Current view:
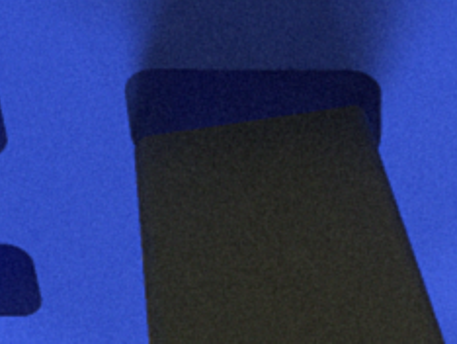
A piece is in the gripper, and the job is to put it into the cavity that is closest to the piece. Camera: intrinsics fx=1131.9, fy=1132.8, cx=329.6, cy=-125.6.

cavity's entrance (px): [254, 116]
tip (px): [253, 155]
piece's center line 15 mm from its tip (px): [285, 310]
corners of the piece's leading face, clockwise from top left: [131, 136], [366, 101], [365, 172], [141, 208]
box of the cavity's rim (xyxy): [121, 68, 382, 161]
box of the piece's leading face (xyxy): [131, 101, 366, 208]
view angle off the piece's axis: 43°
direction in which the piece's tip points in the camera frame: [-0.20, -0.48, 0.85]
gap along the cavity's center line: 3 mm
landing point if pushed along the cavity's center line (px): [256, 125]
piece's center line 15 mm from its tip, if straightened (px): [235, 318]

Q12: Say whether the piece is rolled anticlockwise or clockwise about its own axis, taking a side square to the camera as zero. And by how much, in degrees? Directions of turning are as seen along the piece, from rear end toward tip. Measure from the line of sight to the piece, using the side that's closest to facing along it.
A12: clockwise, 6°

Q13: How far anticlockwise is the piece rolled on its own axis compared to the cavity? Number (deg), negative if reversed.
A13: 0

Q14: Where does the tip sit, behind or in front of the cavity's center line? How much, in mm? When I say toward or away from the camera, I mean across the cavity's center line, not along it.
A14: behind, 1 mm

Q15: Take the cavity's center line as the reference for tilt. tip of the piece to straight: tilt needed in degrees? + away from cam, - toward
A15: -3°

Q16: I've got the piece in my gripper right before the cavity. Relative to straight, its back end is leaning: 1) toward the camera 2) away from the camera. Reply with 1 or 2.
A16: 1

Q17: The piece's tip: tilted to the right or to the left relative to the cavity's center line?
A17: left

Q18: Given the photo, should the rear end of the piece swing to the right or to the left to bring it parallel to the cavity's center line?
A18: left
